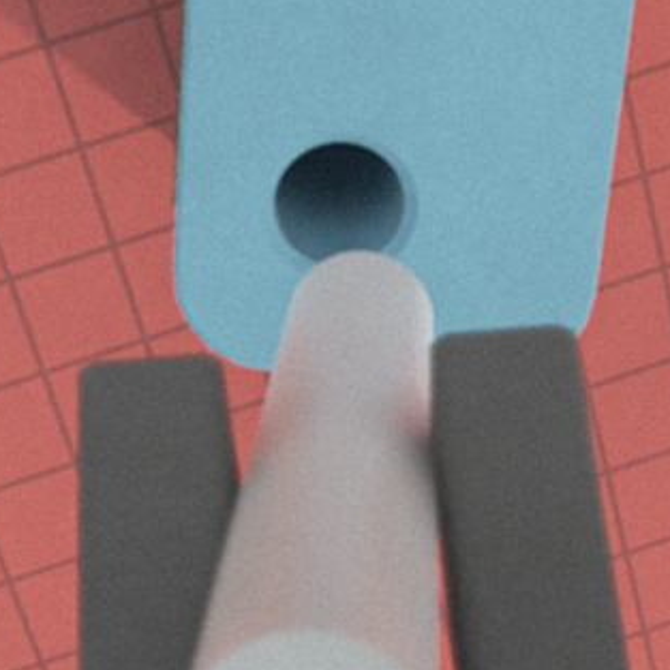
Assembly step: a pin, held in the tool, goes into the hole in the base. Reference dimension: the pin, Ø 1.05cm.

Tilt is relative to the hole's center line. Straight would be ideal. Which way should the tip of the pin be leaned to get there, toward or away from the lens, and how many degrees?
Toward the lens, 8.8°

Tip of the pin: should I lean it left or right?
Left.

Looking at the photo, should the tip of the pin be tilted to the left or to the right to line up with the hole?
To the left.

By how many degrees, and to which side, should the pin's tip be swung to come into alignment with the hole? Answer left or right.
3.4 degrees, left

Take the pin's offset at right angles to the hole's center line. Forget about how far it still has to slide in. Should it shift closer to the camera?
No
